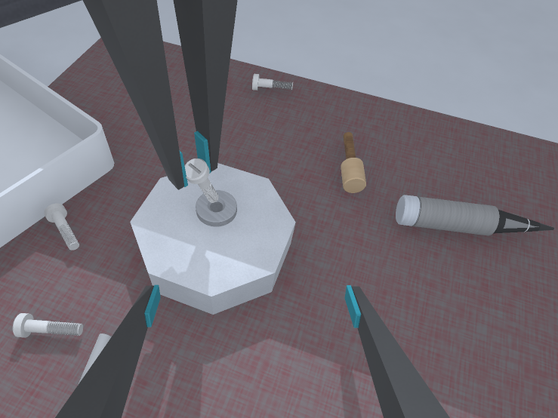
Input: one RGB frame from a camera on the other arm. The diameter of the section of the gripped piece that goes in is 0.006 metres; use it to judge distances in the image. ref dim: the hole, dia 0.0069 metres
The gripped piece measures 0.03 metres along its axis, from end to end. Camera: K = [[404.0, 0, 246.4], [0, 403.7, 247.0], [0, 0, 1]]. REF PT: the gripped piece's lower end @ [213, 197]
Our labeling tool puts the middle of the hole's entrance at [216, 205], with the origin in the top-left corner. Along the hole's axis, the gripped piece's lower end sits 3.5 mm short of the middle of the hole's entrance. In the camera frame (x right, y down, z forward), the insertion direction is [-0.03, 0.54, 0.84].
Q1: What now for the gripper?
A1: Tilt the gripped piece's top 15 deg right and 12 deg to the far side, pivoting on its leading end. Move the gripped piece 1 mm right and 2 mm to the near side. Then guide it straight in.
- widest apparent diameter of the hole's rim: 13 px
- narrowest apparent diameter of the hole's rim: 10 px
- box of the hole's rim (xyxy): [209, 200, 222, 210]
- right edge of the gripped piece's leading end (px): [218, 197]
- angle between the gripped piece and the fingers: 17 deg
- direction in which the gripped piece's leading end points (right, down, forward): [0.21, 0.33, 0.92]
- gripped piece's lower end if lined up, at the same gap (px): [216, 200]
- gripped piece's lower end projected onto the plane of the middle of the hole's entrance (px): [213, 202]
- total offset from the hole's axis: 2 mm
